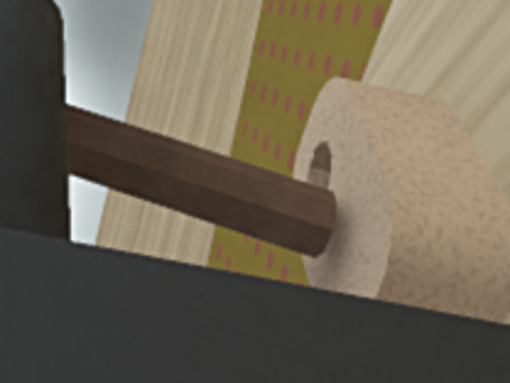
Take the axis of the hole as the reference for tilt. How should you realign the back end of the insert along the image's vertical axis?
Tilt it down

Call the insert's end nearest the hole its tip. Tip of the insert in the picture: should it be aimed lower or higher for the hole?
higher

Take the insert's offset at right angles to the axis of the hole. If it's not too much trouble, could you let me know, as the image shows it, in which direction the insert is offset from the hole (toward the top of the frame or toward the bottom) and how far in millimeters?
Toward the bottom of the frame, 6.5 mm

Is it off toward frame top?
No

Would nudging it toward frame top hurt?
No

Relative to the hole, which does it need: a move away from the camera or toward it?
away

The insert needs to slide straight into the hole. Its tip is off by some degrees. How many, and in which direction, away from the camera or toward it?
4 degrees, toward the camera.

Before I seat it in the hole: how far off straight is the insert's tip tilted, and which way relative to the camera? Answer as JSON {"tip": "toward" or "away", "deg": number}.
{"tip": "toward", "deg": 4}
